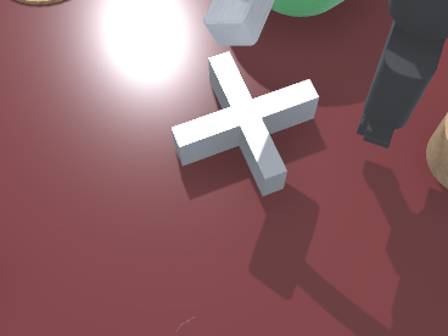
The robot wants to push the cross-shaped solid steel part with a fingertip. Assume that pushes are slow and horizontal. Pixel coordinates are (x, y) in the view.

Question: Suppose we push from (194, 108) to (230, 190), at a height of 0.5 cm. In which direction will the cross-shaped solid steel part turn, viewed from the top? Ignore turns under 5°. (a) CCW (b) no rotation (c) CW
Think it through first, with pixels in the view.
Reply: In the view, it goes mostly down.
The center of mass is at (245, 122). Projected to the push's height, it's at (245, 129).
The push's line passes left of the center of mass.
Pushing down, left of the center of mass, turns it counterclockwise.
Answer: a
